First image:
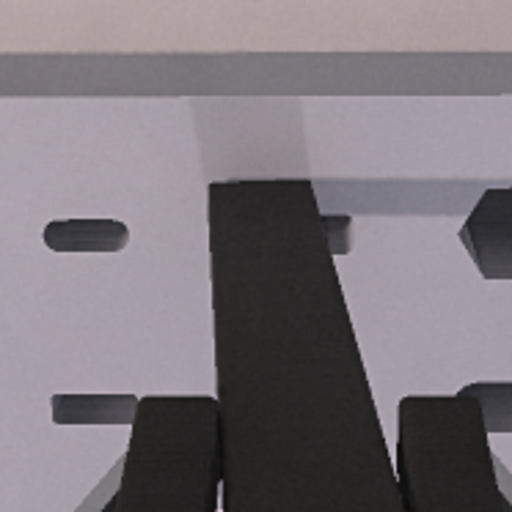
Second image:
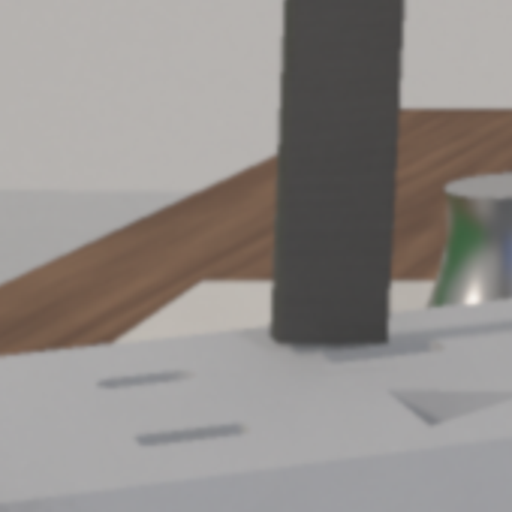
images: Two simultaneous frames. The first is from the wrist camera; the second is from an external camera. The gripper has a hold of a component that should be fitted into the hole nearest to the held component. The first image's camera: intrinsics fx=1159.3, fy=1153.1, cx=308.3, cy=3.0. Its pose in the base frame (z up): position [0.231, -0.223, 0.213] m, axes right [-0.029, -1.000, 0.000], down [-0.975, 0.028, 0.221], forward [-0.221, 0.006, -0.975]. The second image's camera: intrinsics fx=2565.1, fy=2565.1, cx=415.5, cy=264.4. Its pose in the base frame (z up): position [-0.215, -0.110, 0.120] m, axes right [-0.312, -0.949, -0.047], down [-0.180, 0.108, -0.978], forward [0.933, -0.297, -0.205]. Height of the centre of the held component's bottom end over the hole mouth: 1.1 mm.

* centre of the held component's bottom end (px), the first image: (259, 198)
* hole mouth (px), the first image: (300, 234)
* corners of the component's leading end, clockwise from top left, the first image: (207, 182), (311, 178), (311, 214), (208, 218)
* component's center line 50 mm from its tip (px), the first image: (284, 348)
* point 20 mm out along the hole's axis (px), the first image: (299, 288)
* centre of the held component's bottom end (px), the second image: (328, 339)
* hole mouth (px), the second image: (384, 351)
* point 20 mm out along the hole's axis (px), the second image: (377, 222)
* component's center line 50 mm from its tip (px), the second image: (343, 14)
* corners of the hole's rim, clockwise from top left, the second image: (320, 353), (434, 339), (448, 349), (332, 363)
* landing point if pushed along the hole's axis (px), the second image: (329, 346)
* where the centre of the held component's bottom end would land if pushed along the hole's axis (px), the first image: (260, 196)
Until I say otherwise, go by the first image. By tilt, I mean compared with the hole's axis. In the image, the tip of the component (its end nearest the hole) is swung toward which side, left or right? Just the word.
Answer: left
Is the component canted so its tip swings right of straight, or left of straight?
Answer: Left
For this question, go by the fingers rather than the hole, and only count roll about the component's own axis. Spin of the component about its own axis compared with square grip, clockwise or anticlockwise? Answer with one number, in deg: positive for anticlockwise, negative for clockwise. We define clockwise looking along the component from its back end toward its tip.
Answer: 0
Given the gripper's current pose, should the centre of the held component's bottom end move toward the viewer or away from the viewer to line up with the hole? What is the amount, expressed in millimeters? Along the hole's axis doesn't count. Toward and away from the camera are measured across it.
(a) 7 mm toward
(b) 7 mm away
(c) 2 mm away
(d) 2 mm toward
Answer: b
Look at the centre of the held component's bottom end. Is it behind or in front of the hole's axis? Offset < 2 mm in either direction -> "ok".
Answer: in front
